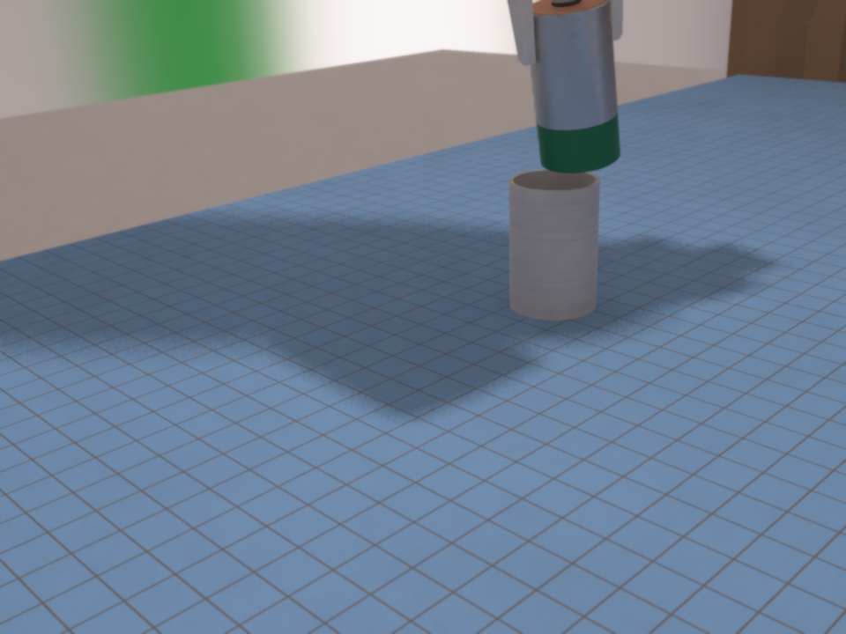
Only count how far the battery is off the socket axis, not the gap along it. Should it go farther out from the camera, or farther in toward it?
Farther out from the camera, 12.4 mm.

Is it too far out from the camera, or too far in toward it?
Too far in toward the camera, 12.4 mm.

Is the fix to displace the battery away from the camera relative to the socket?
Yes

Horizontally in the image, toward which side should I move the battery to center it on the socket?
The left.

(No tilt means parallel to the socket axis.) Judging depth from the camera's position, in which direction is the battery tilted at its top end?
Toward the camera's position

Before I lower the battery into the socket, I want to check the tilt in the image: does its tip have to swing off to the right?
No

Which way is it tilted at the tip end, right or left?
right
